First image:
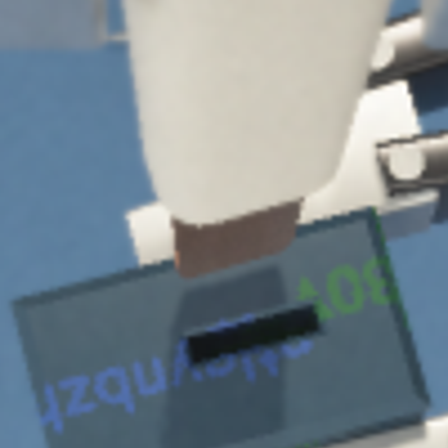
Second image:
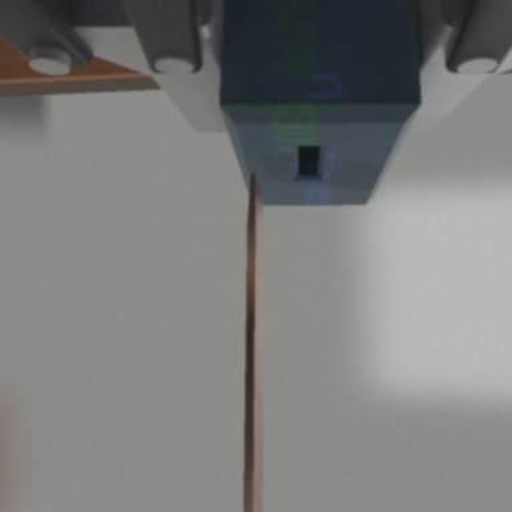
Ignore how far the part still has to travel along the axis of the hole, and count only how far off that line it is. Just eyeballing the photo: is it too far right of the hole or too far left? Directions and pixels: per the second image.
It's too far left.

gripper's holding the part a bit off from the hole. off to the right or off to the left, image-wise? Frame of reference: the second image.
to the left

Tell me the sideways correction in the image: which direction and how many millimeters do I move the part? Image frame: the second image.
Right, 8.4 mm
